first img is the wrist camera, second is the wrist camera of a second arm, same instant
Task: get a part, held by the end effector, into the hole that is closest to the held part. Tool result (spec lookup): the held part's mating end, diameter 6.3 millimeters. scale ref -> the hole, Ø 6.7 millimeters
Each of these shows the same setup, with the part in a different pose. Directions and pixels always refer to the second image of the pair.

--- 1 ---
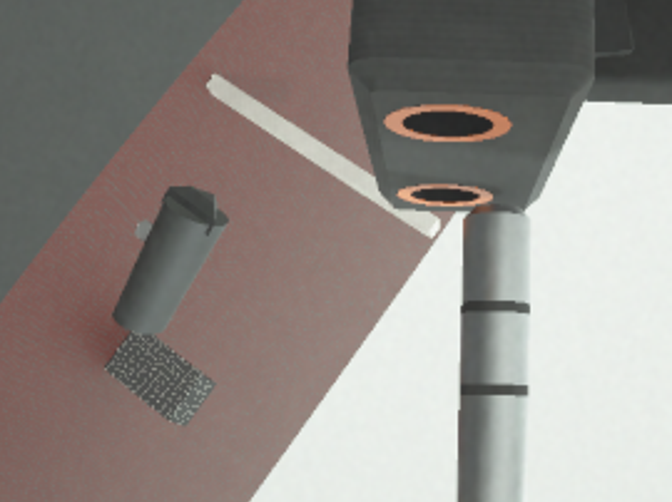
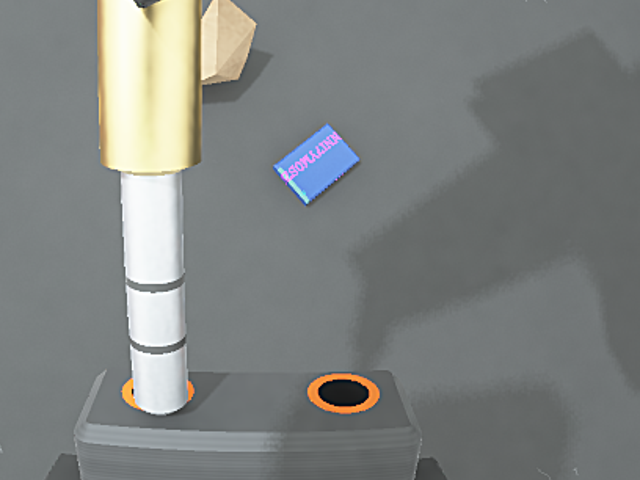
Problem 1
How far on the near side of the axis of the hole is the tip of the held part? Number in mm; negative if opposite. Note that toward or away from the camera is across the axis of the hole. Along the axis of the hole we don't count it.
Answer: 5
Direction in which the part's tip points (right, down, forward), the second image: [0.00, 0.99, 0.14]

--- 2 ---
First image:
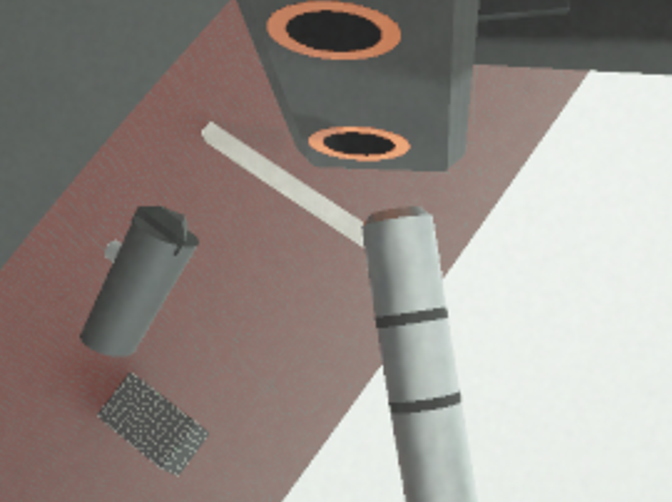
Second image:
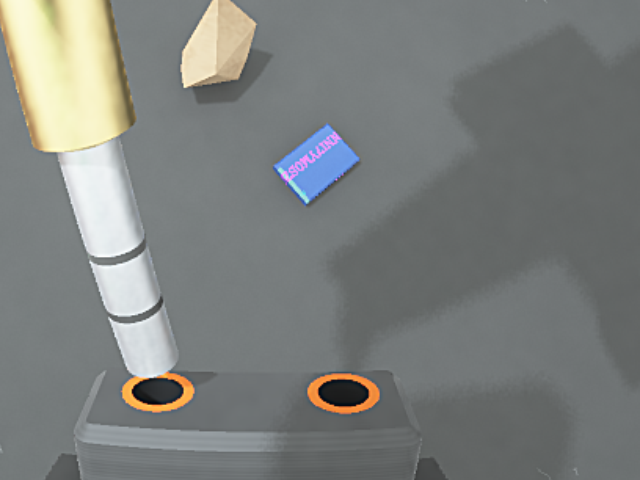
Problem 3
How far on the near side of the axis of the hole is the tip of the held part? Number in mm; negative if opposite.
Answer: 4
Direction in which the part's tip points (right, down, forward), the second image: [0.17, 0.93, 0.32]

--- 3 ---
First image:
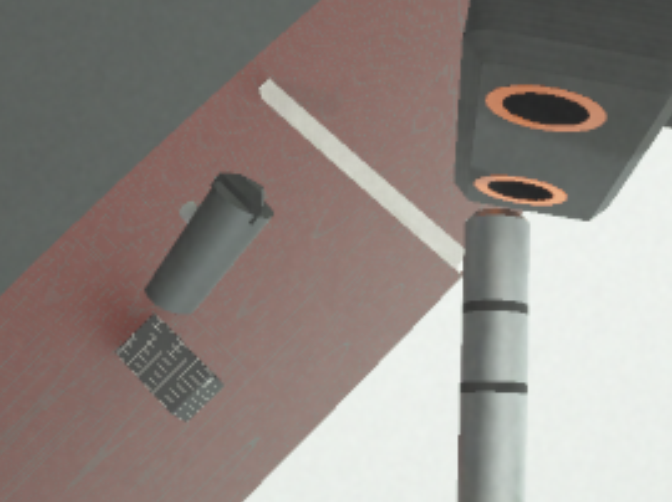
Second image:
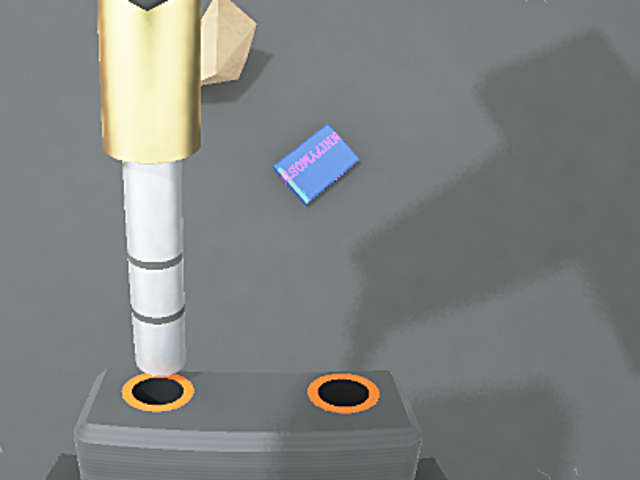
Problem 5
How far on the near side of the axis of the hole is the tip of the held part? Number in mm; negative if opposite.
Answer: -2
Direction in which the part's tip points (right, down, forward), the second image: [-0.02, 0.96, 0.29]

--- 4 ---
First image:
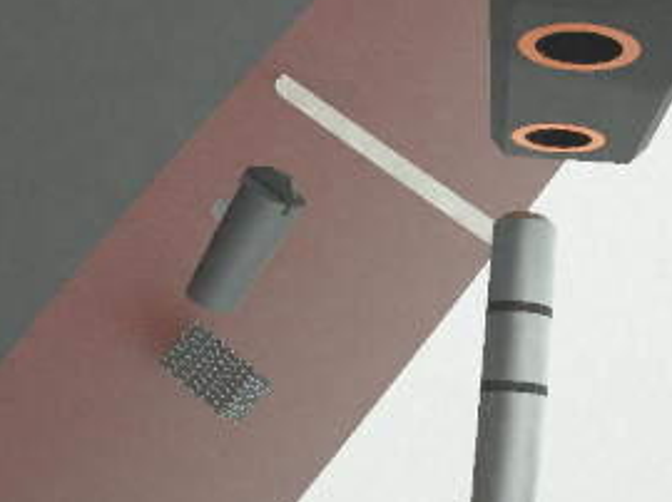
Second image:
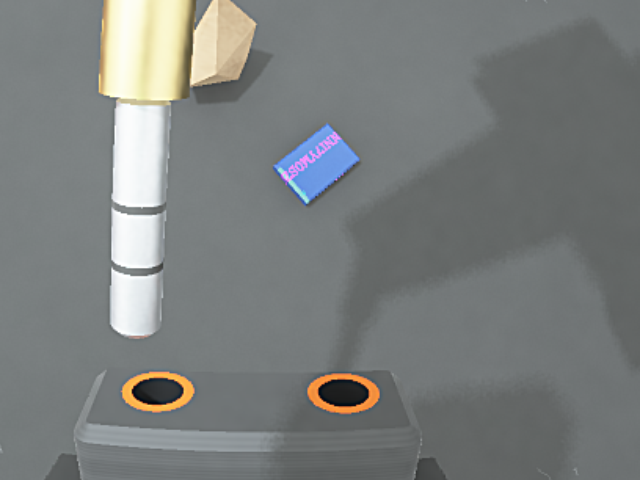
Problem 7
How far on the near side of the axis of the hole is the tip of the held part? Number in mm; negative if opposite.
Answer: -3
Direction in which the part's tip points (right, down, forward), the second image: [-0.08, 0.99, 0.14]

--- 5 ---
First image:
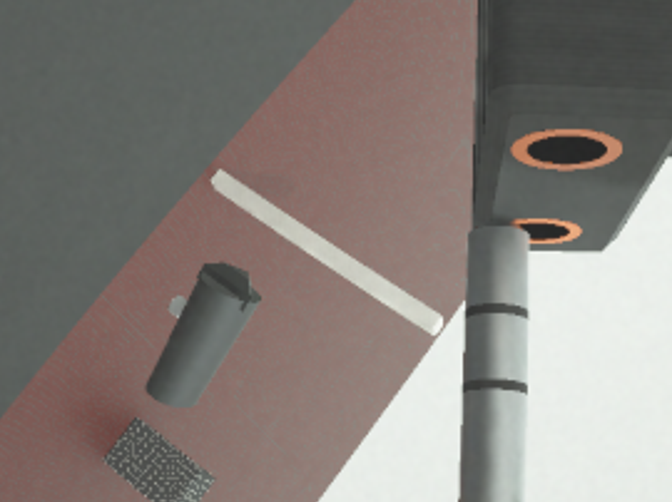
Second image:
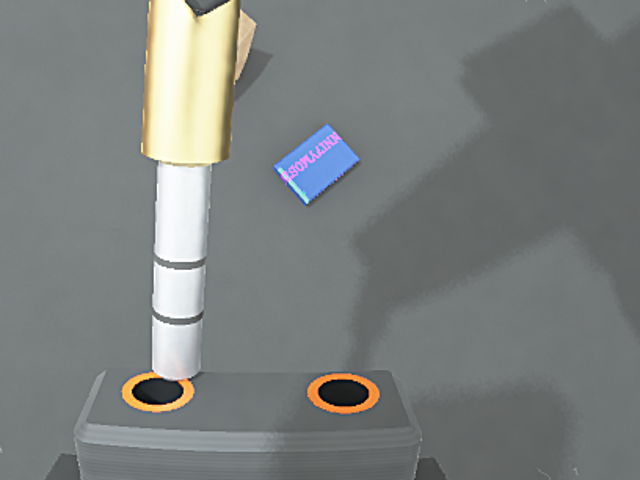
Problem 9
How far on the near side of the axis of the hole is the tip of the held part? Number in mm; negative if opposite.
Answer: -4
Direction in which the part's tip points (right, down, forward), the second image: [-0.07, 0.99, 0.14]
